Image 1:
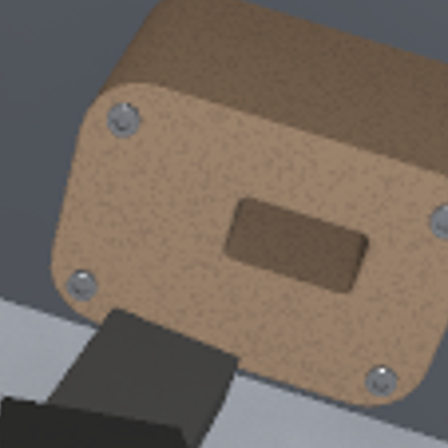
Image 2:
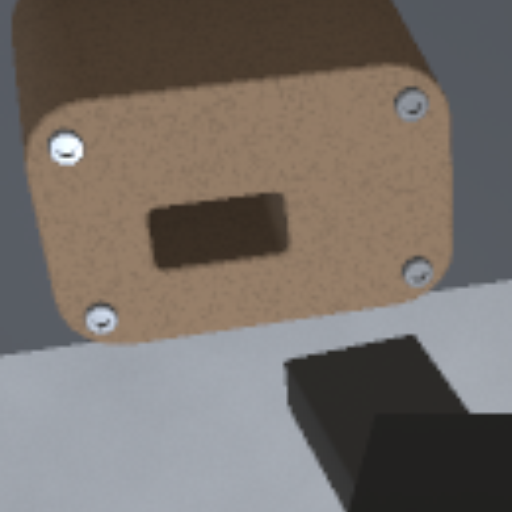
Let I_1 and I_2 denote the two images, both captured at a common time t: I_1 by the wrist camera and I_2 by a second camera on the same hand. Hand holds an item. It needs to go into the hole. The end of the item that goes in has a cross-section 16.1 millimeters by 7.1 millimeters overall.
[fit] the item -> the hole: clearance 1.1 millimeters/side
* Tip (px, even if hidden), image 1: [170, 352]
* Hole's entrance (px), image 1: [294, 247]
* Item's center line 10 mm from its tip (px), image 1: [143, 396]
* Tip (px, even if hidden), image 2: [350, 369]
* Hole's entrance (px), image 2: [220, 232]
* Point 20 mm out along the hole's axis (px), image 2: [242, 312]
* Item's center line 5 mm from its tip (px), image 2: [363, 390]
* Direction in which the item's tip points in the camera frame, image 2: [-0.37, -0.58, 0.72]
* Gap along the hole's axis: 35.9 mm
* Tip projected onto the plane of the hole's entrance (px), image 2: [297, 220]
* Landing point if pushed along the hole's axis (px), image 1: [220, 225]
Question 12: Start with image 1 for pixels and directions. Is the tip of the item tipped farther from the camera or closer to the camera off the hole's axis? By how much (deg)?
Closer, 4°
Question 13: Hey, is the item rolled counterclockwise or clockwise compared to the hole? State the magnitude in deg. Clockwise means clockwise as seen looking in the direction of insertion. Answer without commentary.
Clockwise, 1°
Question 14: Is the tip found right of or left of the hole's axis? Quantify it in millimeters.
Left, 10.5 mm
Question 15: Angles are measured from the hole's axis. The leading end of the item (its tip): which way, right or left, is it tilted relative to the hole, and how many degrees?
Right, 7°
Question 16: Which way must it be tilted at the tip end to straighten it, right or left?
left
